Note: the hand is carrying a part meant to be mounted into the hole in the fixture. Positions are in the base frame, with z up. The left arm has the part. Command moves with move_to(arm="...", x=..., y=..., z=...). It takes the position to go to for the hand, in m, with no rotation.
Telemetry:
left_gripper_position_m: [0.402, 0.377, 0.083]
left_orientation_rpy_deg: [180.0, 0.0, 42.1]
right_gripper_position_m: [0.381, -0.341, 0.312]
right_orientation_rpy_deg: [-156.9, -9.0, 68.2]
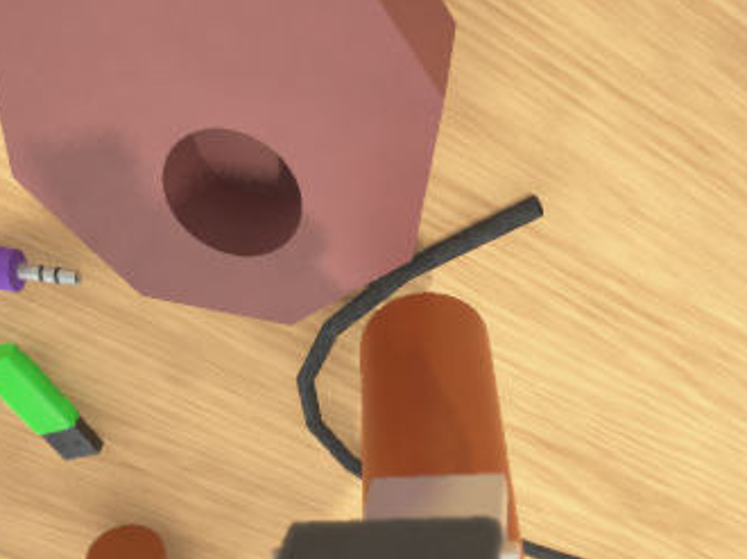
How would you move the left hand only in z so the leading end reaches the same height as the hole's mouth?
move_to(arm="left", x=0.402, y=0.377, z=0.074)
